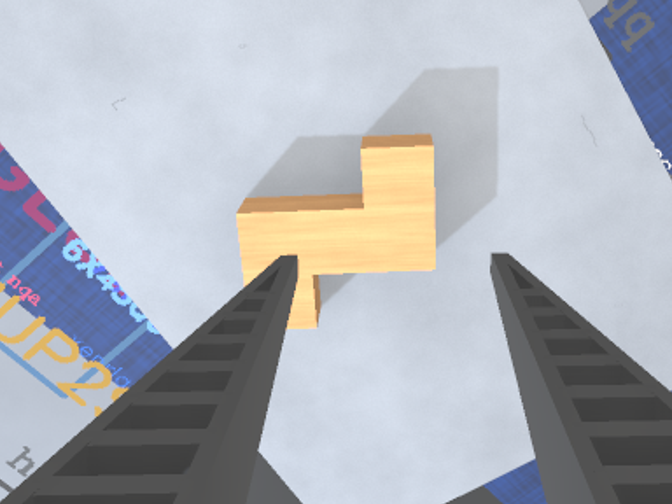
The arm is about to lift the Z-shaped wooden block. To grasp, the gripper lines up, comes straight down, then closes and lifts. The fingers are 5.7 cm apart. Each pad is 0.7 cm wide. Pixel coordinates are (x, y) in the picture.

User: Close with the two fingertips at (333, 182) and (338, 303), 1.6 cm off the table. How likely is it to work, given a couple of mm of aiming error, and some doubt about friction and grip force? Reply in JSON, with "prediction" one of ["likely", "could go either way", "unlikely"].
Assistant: {"prediction": "could go either way"}
